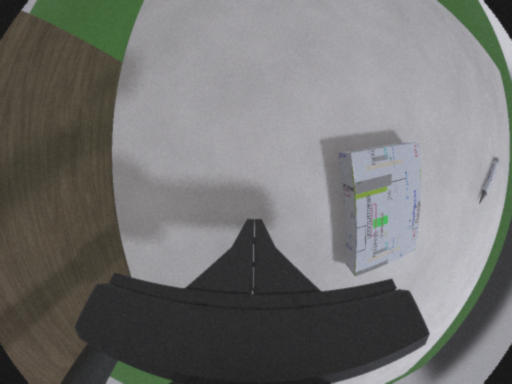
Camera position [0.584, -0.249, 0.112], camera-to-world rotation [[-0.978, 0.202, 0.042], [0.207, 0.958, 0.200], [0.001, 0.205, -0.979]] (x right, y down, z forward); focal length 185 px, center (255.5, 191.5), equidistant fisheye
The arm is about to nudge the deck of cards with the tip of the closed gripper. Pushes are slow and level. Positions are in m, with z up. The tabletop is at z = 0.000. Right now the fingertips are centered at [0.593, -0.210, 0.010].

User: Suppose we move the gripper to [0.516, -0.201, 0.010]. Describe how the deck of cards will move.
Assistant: It slides along with almost no turn.
